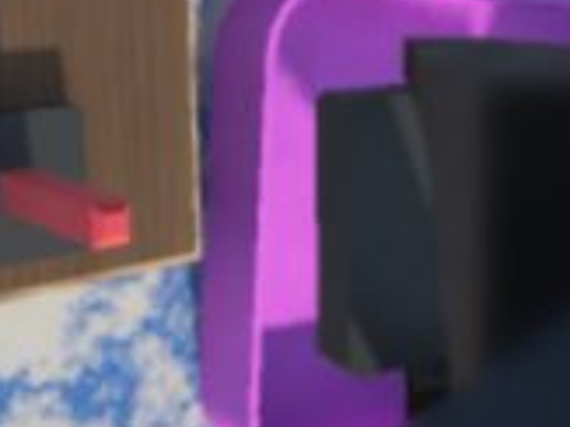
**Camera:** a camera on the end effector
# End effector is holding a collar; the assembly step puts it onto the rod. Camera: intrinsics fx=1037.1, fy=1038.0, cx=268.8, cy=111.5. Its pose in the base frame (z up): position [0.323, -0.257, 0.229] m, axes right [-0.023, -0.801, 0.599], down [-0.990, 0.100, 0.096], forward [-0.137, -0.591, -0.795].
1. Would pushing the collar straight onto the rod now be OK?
No. Tilt the collar's tail end 3 degrees toward the top of the picture and 7 degrees further from the camera, pivoting on its leading end. Move the collar 15 mm toward the bottom of the picture. Then push it straight on.

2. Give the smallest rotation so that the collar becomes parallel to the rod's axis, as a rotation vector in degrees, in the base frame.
[7, 0, 0]

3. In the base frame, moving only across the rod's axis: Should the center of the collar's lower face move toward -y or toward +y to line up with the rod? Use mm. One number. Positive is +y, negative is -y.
6

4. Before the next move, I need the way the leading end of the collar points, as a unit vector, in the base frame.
[0.01, -0.13, -0.99]

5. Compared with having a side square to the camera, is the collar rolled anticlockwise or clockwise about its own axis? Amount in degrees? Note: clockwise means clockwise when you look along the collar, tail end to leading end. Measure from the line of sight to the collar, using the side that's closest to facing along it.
anticlockwise, 21 degrees

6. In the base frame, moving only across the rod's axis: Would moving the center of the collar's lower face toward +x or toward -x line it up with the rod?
-x

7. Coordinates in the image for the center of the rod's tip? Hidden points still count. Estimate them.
(115, 225)

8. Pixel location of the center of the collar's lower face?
(424, 210)

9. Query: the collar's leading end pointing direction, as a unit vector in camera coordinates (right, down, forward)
[-0.49, -0.12, 0.86]

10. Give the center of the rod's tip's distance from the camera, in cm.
18.7 cm

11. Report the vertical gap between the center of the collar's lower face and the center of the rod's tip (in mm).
71 mm

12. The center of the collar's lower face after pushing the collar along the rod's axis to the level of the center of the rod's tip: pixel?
(141, 142)

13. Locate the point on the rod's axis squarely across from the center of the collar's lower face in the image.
(390, 330)
